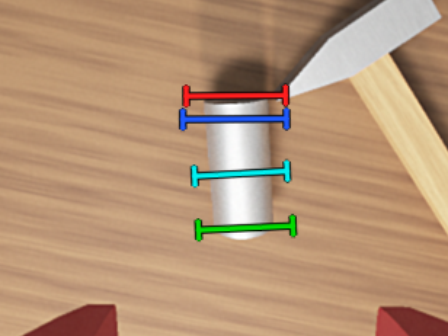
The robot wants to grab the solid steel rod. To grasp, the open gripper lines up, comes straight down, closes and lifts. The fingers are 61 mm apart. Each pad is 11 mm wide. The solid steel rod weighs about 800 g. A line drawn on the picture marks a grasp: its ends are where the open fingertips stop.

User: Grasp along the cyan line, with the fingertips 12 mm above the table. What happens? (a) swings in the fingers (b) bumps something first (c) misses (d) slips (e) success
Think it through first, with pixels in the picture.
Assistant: Open fingertips: (194, 176) and (287, 171)
Way in: clear.
The fingers overlap it by 28 mm from their tips.
Width at the pads: 39 mm
Once gripped, the pads press on it head-on.
Weight: about 800 g
Center of mass: (239, 163), 9 mm horizontally from the middle of where it's gripped
The pads can hold that.
Answer: e
